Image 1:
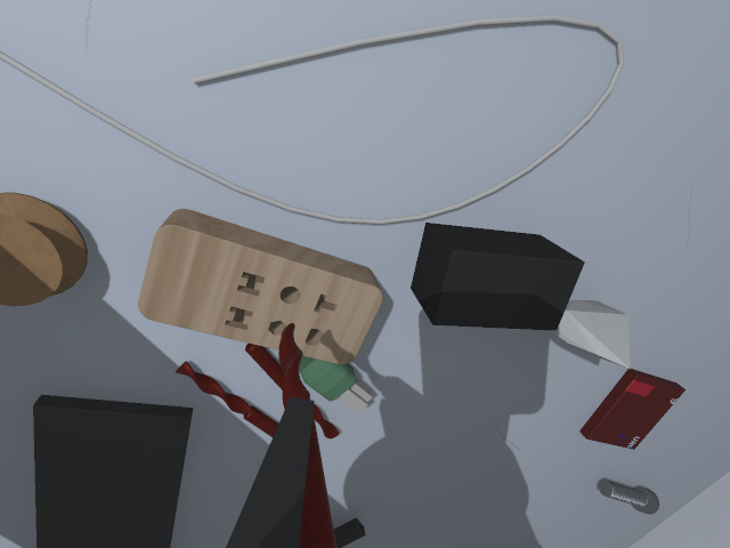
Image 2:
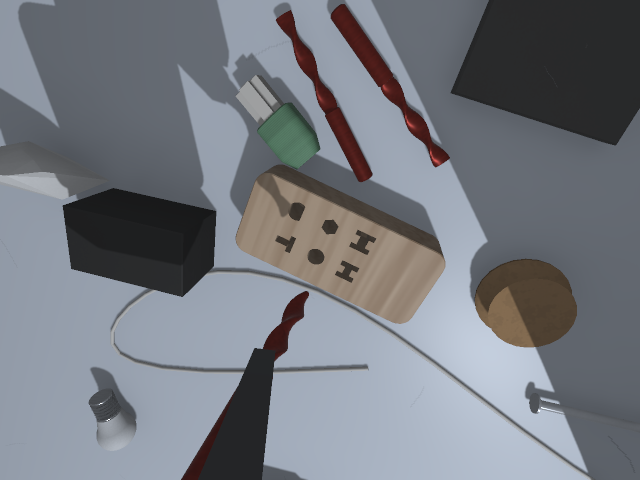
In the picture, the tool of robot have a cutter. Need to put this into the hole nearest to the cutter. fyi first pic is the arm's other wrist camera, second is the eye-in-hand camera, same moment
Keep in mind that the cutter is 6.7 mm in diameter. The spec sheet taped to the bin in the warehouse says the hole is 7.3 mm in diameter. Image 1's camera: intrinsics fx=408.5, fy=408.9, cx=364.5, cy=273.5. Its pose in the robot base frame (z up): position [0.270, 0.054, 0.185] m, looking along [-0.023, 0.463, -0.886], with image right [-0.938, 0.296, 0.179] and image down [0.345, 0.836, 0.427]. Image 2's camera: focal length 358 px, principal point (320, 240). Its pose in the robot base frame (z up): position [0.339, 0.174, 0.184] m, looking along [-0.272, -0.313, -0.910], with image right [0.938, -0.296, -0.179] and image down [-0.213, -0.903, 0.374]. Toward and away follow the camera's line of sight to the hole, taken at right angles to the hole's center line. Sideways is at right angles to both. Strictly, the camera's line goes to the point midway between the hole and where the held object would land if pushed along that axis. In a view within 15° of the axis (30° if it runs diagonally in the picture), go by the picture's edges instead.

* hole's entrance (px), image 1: (290, 295)
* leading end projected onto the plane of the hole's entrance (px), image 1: (287, 288)
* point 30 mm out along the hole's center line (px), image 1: (291, 342)
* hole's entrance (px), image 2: (315, 256)
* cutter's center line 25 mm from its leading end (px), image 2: (278, 341)
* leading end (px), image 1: (287, 331)
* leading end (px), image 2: (302, 297)

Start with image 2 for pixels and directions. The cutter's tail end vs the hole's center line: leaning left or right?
left
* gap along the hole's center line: 28 mm

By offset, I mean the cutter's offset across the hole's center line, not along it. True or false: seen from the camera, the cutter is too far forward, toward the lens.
False

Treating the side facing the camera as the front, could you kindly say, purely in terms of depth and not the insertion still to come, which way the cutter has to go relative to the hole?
Toward the front

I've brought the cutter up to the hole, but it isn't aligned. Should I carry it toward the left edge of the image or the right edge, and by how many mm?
The left edge, 2 mm
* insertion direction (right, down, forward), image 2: [0.18, -0.37, 0.91]
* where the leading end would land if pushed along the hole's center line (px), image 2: (317, 262)
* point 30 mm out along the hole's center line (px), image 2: (299, 293)

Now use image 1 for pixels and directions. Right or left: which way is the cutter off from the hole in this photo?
It's off to the left.

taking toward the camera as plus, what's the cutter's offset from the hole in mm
+3 mm
